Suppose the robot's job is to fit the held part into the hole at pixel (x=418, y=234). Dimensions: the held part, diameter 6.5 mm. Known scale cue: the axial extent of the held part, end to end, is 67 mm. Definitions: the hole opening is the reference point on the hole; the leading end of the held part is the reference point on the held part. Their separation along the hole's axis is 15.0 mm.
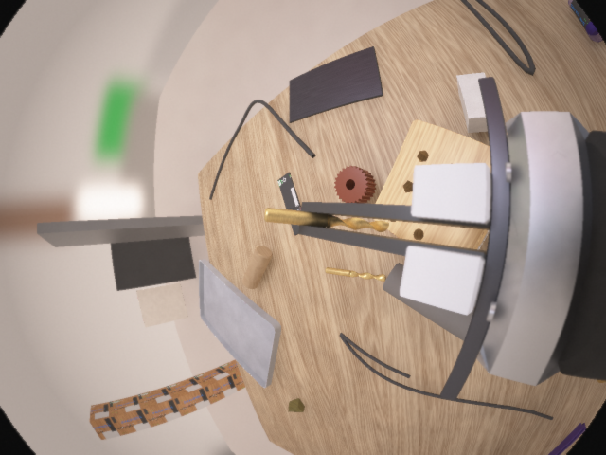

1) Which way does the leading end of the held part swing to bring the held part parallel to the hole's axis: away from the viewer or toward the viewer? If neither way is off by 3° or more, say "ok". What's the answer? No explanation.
away
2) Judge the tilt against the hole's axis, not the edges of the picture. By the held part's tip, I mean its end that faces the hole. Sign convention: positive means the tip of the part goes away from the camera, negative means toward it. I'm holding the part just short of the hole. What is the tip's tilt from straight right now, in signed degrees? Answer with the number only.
-22
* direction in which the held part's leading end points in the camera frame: [0.96, 0.09, 0.27]
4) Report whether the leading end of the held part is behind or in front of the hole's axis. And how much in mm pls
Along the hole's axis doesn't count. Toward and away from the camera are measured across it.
behind, 14.1 mm
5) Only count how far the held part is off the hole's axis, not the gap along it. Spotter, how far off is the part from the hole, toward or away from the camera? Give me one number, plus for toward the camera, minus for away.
-14.1 mm
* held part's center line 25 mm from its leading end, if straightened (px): (360, 223)
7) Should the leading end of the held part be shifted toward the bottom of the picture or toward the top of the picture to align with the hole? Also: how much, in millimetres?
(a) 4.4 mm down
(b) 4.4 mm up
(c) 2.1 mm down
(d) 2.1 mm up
c
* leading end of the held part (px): (386, 227)
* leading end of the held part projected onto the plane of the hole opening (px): (398, 228)
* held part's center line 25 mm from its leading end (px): (347, 223)
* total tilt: 22°
